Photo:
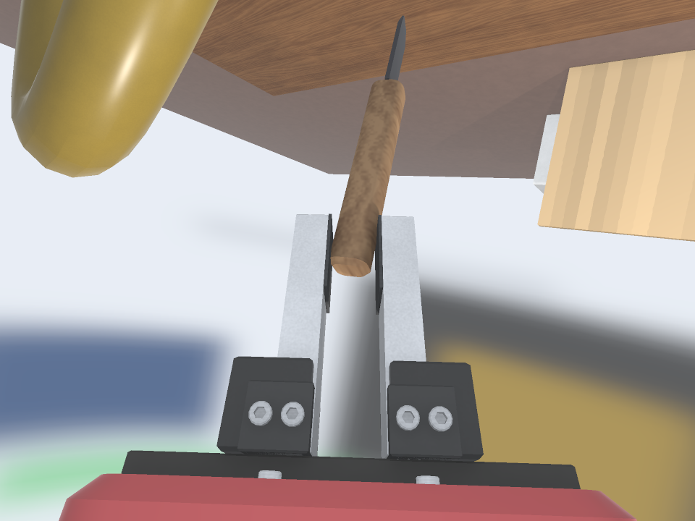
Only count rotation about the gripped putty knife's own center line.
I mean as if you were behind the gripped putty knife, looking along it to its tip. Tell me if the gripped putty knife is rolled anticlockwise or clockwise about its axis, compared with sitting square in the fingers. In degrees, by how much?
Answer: anticlockwise, 14.8°
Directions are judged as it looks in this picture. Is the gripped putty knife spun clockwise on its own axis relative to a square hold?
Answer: no
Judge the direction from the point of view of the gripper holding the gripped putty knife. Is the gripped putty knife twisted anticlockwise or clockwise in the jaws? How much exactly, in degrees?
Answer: anticlockwise, 14.8°
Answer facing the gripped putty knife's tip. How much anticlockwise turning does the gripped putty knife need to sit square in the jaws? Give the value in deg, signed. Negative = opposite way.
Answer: 14.8
